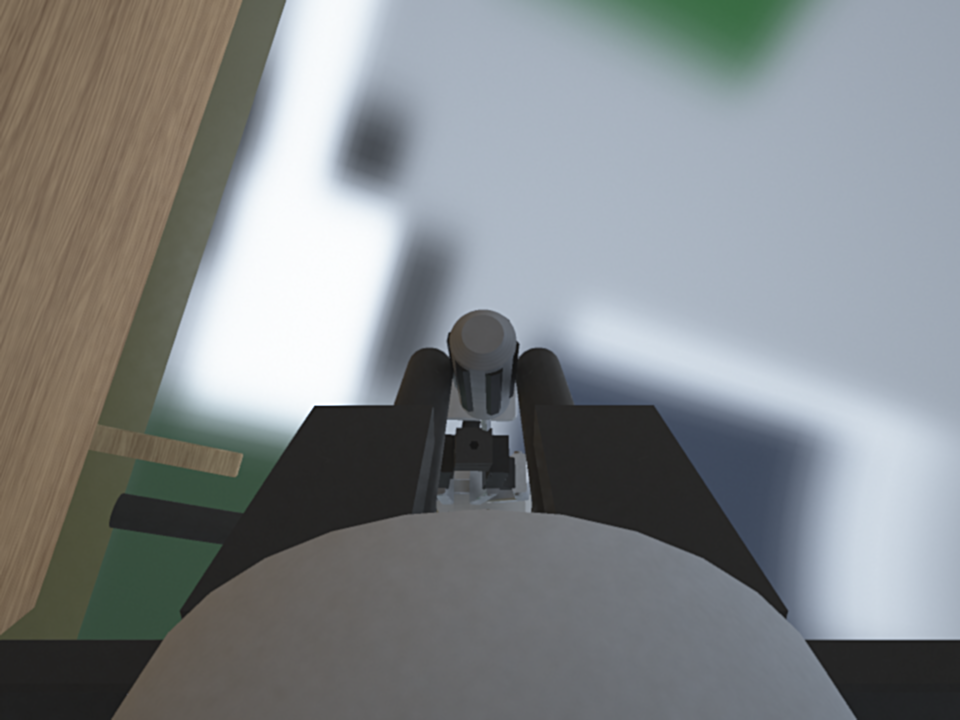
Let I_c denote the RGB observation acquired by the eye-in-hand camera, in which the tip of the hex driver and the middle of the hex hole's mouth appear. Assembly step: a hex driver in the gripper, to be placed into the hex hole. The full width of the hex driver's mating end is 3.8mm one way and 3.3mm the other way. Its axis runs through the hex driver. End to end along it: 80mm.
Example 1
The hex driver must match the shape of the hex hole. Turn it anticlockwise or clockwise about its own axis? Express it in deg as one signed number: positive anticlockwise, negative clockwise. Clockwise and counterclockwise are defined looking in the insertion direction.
18

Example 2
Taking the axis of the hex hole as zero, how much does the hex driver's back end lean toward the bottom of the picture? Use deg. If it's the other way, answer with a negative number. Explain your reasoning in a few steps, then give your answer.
Tip at [485, 426]
50 mm back along its center line: [484, 379]
If it were straight, that would be at [500, 385]
The difference has a component of 6.2 px toward the top of the picture
At about 3.41 px/mm, that's 6.2 / 3.41 = 1.8 mm
Its back end leans asin(1.8 / 50) = 2° that way, so its tip points toward the bottom of the picture
So: -2

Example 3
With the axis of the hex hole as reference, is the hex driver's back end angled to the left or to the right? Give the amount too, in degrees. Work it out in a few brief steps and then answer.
Tip at [485, 426]
50 mm back along its center line: [484, 379]
If it were straight, that would be at [500, 385]
The difference has a component of 15.8 px to the left
At about 3.56 px/mm, that's 15.8 / 3.56 = 4.4 mm
Its back end leans asin(4.4 / 50) = 5° that way, so its tip points to the right
So: Left, 5°
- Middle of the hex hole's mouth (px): [474, 445]
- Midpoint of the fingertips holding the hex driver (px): [483, 372]
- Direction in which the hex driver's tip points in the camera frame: [0.01, 0.39, 0.92]

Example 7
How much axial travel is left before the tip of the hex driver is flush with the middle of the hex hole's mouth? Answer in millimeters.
Unclear from nearly end-on: roughly 18 to 43 mm. A look from the side would help.
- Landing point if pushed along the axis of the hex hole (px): [479, 444]
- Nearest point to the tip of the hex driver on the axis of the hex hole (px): [479, 426]
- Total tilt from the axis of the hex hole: 5°
